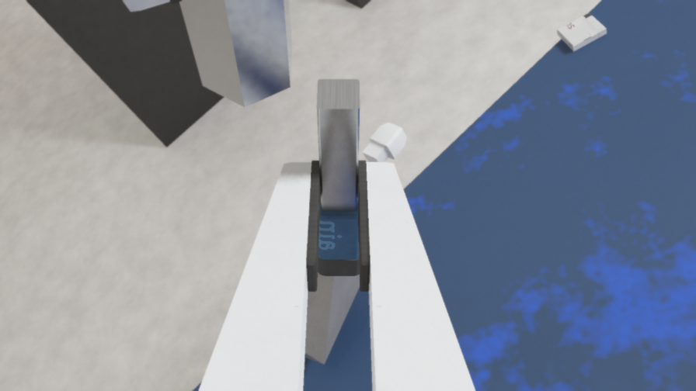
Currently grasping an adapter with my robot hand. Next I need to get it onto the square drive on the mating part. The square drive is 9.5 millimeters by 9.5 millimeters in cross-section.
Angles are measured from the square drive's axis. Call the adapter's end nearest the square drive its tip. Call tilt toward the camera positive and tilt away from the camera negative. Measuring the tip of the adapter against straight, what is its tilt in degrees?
-12°
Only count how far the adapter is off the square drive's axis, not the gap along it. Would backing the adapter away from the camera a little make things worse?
Yes
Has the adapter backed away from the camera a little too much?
Yes
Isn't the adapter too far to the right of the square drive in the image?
No
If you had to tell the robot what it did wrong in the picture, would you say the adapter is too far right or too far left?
I'd say it's too far left.
